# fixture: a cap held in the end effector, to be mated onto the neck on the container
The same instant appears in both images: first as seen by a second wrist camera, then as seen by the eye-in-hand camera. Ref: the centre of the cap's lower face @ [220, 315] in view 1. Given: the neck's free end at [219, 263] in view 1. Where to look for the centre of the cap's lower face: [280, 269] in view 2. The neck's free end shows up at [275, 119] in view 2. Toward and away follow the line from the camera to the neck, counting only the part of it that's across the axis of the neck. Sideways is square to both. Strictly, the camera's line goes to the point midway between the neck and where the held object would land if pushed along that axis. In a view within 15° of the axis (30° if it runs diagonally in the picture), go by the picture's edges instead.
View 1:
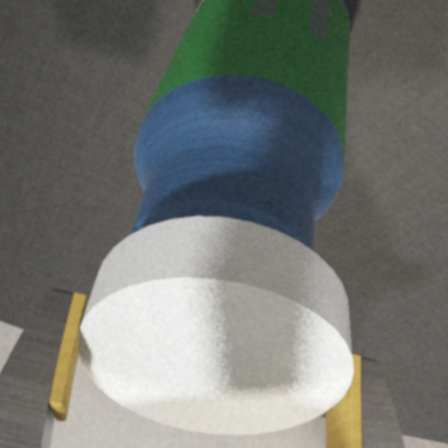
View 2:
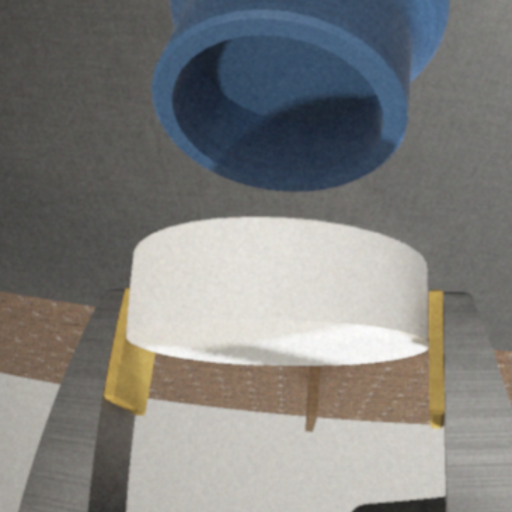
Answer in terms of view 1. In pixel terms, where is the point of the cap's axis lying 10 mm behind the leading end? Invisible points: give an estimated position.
[214, 361]
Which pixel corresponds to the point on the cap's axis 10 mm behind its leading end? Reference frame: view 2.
[278, 332]
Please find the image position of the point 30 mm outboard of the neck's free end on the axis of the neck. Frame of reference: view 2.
[240, 294]
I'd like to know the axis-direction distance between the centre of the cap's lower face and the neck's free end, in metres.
0.0195 m
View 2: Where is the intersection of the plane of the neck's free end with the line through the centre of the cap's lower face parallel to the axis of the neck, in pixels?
[295, 171]
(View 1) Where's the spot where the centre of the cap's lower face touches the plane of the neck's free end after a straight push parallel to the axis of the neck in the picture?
[233, 228]
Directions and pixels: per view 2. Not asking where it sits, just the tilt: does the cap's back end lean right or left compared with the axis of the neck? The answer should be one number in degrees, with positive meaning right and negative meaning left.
6
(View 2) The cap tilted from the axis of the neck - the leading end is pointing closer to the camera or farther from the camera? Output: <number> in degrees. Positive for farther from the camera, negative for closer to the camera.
-10
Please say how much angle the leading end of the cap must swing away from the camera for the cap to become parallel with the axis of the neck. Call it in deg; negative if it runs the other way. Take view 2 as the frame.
10
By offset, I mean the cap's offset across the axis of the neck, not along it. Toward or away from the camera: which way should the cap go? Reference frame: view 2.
Toward the camera
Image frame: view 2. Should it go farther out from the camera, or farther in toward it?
Farther in toward the camera, 12.7 mm.
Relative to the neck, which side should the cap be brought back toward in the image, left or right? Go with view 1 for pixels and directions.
Left
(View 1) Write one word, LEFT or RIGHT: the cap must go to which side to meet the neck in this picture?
LEFT
